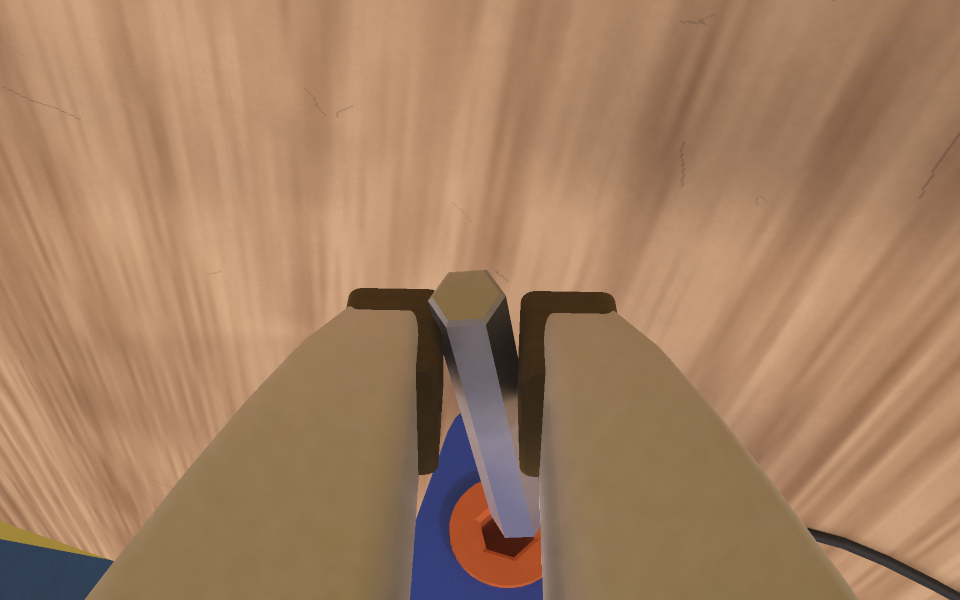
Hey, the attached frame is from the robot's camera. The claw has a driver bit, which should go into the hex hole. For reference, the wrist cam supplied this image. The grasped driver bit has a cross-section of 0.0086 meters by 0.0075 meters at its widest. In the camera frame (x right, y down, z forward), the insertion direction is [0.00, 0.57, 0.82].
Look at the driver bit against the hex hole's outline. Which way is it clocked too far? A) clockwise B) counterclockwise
B
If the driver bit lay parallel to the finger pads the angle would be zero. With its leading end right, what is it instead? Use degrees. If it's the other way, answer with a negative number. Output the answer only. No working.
+8.2
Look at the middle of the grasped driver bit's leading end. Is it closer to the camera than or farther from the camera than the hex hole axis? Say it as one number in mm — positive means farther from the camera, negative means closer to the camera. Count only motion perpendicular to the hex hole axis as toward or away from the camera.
-2.7
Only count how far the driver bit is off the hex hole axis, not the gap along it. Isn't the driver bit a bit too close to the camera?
Yes
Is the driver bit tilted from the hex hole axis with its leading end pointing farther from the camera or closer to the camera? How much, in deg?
closer, 1.2 degrees
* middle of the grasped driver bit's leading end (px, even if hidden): [519, 515]
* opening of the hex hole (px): [507, 529]
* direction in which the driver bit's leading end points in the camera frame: [0.14, 0.59, 0.80]
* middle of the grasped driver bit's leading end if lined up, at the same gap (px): [509, 498]
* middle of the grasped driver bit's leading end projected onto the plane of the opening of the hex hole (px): [516, 545]
